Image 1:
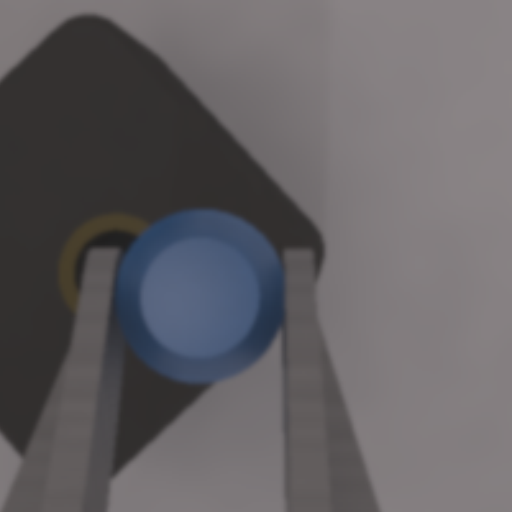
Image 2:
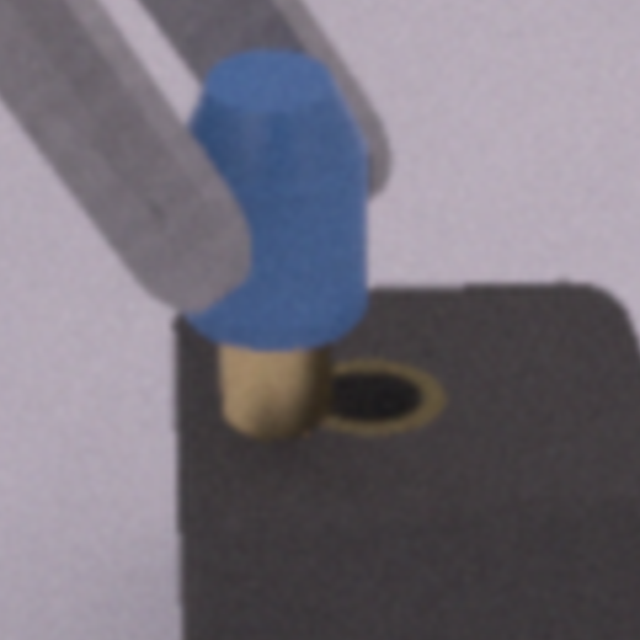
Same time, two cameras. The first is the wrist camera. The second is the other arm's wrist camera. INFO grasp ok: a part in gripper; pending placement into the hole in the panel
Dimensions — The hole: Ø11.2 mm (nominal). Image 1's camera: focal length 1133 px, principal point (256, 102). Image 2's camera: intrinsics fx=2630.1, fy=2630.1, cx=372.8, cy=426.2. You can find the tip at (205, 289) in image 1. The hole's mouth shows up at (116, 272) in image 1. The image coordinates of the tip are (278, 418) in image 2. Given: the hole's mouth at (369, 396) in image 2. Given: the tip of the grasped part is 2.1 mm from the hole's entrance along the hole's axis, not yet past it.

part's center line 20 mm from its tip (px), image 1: (202, 293)
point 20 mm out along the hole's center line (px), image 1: (80, 284)
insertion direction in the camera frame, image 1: [0.08, 0.08, 0.99]
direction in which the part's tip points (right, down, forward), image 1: [-0.03, 0.14, 0.99]
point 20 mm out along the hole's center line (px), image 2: (372, 215)
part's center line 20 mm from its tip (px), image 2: (273, 244)
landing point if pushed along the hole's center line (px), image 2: (278, 437)
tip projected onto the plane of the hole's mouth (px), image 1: (207, 288)
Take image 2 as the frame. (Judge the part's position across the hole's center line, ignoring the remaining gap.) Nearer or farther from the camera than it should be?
nearer
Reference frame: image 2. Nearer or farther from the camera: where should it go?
farther
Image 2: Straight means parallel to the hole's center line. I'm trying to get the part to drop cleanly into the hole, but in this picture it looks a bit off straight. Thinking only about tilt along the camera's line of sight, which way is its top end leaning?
Toward the camera
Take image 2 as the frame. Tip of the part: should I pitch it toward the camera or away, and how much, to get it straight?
Toward, 7°
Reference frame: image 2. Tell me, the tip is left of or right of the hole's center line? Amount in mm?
left, 9 mm
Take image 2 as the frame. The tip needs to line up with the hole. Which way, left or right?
right
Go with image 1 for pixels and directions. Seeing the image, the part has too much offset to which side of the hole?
The right
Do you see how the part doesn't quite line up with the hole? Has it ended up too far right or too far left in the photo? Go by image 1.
It's ended up too far right.
